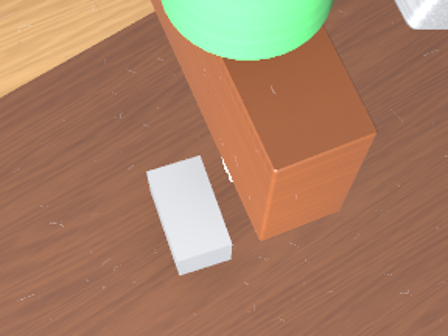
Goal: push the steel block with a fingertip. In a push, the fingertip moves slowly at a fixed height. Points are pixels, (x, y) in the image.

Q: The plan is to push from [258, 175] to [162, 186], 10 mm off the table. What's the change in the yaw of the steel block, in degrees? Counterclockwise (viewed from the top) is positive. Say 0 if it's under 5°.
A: 44

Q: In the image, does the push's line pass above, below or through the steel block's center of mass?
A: Above it
